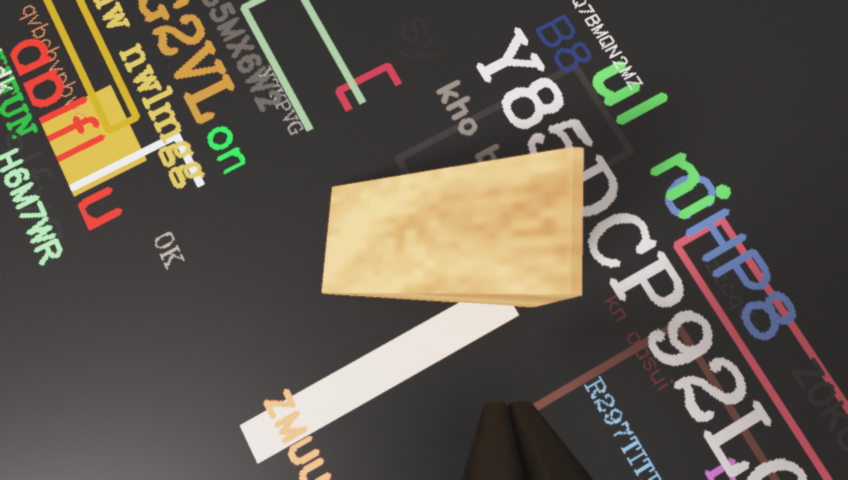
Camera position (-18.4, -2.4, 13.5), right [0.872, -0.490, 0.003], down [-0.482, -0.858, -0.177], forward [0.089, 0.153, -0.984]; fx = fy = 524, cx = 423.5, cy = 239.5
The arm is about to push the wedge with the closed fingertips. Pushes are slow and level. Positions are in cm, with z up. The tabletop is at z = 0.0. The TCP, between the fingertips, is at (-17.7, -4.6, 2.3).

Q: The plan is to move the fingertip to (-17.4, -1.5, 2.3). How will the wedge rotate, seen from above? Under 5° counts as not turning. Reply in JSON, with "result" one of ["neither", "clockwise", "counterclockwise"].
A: {"result": "clockwise"}

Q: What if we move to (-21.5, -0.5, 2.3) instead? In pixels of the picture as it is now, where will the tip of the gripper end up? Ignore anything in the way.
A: (249, 330)

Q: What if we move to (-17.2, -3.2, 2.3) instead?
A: (493, 342)

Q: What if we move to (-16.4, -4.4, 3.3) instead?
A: (565, 379)

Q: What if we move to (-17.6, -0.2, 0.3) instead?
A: (409, 243)
